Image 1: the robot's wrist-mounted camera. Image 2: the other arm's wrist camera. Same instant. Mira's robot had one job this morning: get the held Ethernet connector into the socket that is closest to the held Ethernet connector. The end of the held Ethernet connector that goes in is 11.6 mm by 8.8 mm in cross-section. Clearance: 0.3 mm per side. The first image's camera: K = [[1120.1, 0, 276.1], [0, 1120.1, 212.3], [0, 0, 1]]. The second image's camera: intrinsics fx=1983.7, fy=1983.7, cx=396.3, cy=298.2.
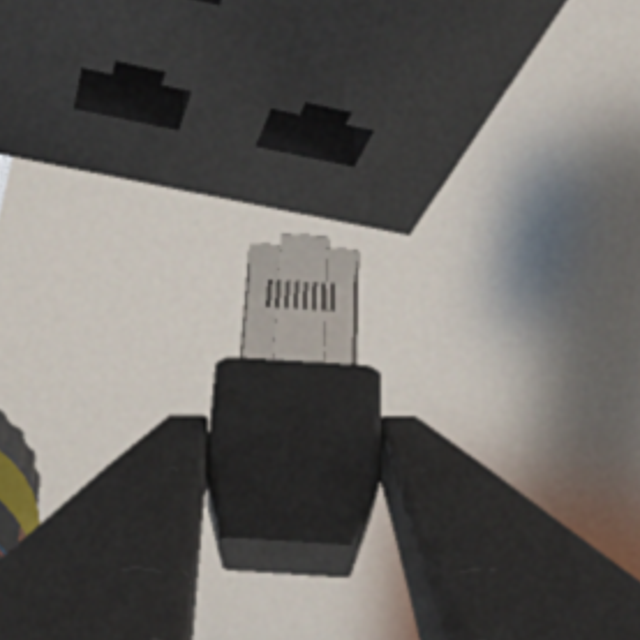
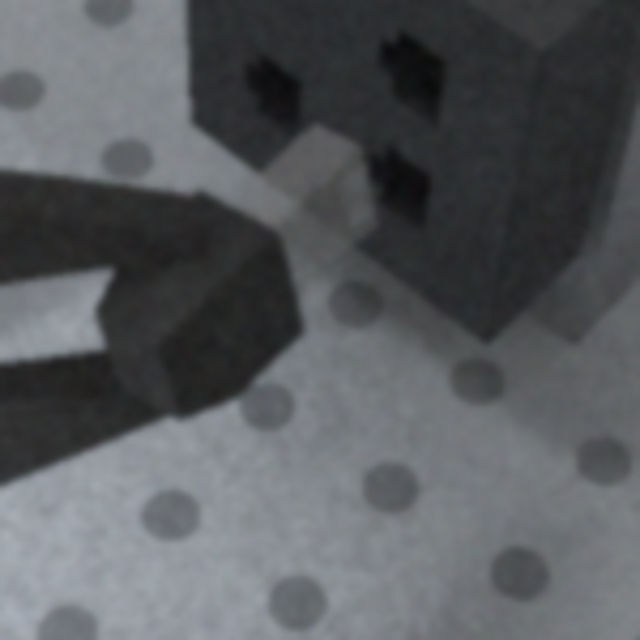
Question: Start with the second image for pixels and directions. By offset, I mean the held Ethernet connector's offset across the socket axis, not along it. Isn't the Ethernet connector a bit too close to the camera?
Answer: Yes
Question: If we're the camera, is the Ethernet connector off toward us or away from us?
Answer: toward us
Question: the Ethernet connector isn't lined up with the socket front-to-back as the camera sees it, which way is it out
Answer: forward, toward the camera
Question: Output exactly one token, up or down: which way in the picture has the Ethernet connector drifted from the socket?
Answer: down
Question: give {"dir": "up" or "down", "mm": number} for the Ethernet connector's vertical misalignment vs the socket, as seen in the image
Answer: {"dir": "down", "mm": 3}
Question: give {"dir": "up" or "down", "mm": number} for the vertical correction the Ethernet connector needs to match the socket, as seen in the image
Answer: {"dir": "up", "mm": 3}
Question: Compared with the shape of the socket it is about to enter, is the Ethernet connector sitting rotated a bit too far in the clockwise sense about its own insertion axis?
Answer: No
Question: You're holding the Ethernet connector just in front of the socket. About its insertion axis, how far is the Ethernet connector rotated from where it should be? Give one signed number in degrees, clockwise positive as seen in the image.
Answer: -14°
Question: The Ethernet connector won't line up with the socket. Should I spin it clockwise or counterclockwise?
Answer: Spin it 14° clockwise.
